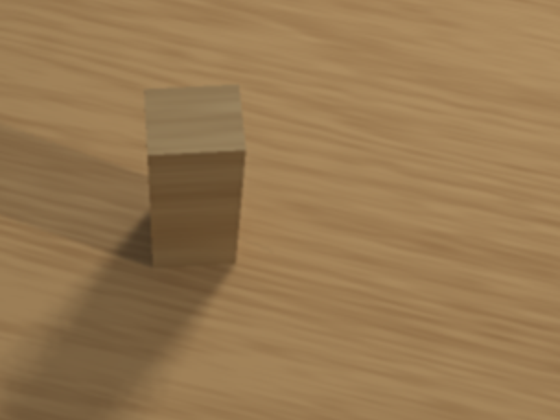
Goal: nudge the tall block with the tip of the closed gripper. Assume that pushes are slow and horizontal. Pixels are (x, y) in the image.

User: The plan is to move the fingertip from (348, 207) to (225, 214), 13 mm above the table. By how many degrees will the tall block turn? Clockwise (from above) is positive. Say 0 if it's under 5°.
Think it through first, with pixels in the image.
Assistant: In the image, it goes mostly left.
The center of mass is at (193, 182). Projected to the push's height, it's at (192, 216).
The push's line passes through the center of mass.
Pushing left, through the center of mass, slides it with almost no turn.
Answer: 0
